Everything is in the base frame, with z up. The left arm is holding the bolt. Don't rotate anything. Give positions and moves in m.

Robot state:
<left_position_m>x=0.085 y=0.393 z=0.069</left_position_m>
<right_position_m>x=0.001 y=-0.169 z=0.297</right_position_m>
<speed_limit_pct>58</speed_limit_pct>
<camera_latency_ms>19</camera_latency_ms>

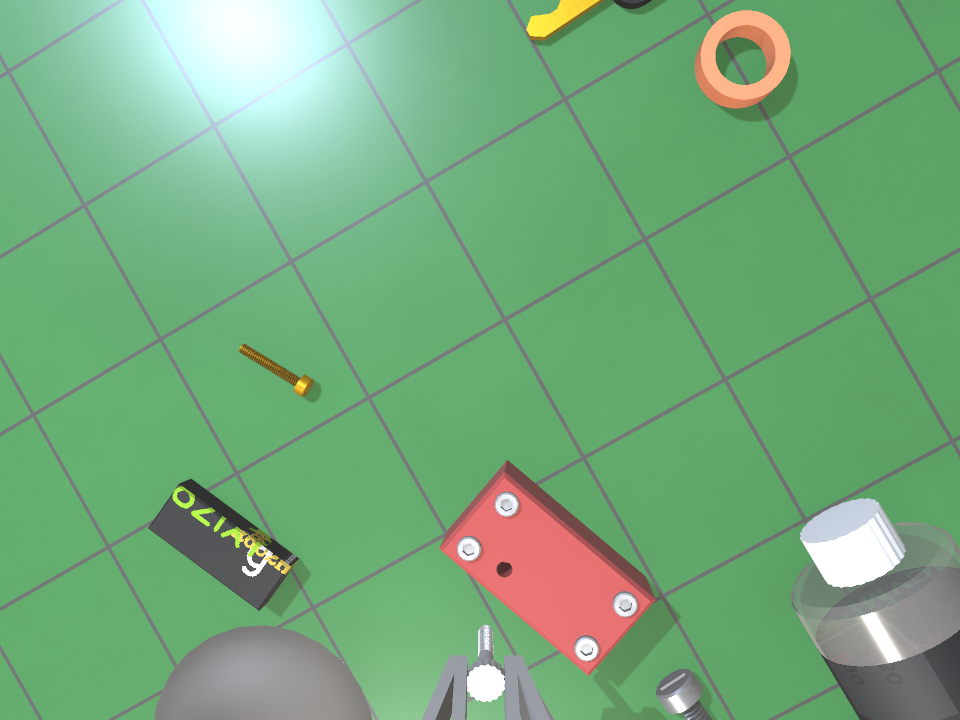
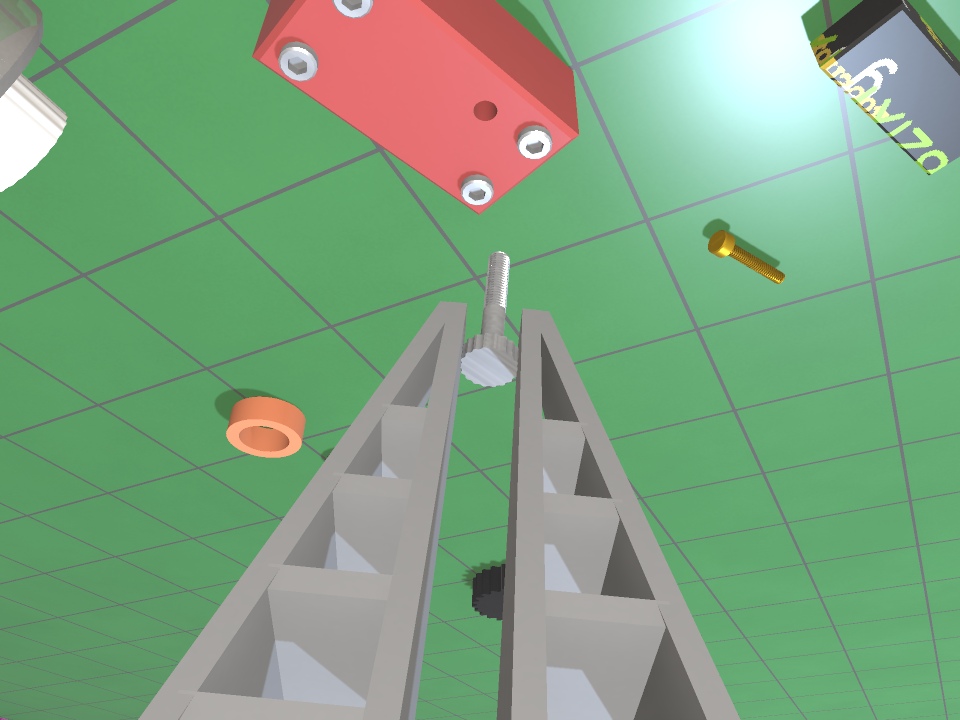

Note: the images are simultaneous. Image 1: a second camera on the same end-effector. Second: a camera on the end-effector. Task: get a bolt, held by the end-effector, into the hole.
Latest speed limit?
58%
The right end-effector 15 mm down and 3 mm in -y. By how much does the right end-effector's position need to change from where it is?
x=0.000 y=-0.003 z=-0.015
